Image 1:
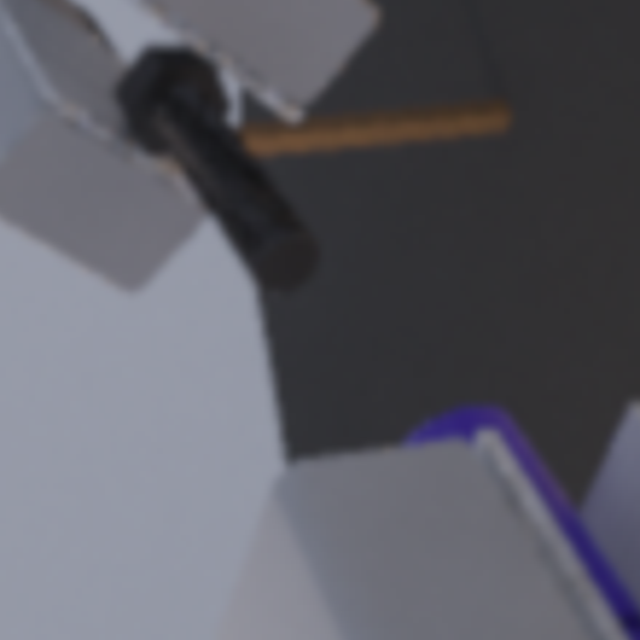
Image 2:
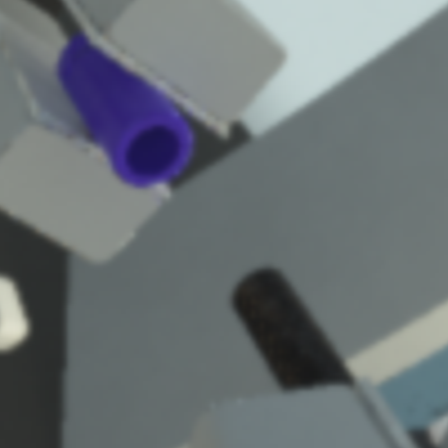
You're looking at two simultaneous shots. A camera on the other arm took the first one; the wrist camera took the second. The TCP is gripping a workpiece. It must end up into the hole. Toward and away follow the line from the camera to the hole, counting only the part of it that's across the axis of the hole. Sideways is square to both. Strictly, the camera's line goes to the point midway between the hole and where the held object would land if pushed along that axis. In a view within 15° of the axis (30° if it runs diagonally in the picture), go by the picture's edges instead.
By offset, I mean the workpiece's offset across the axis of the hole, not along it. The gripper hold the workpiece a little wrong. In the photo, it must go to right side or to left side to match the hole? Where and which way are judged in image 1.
Right side
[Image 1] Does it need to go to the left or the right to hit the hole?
right
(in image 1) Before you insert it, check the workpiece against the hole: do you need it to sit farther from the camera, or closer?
Closer
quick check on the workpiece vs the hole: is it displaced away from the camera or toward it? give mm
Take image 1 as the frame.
away from the camera, 1.5 mm
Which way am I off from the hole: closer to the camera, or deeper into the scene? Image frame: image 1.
Deeper into the scene.
